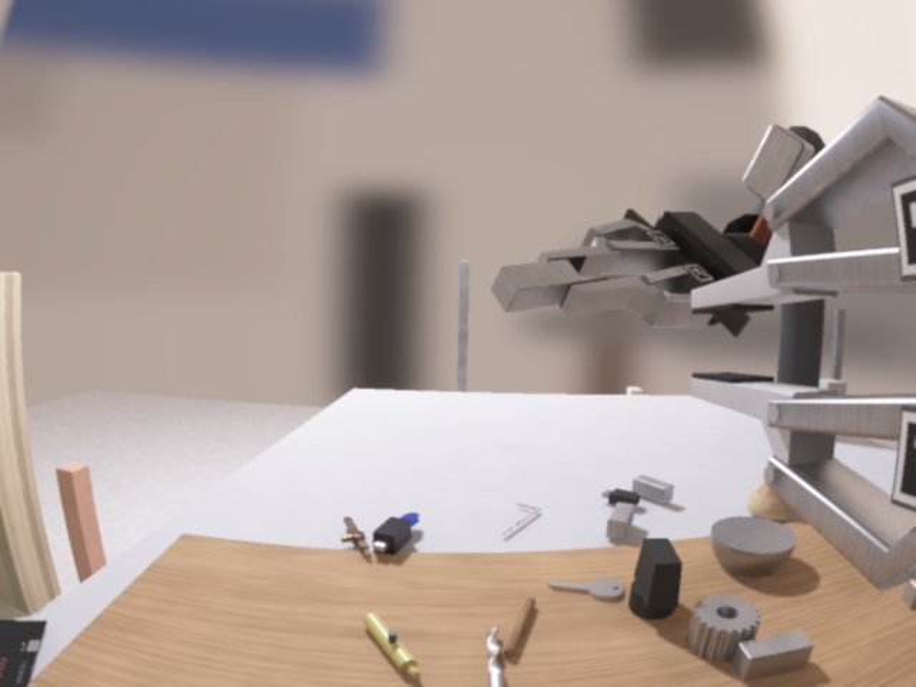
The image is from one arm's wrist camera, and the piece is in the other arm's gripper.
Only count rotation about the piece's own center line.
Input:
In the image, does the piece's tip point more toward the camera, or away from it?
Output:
toward
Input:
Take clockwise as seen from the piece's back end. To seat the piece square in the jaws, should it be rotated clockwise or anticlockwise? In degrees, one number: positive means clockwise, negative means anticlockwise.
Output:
+6.4
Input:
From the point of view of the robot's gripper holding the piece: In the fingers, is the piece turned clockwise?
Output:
no
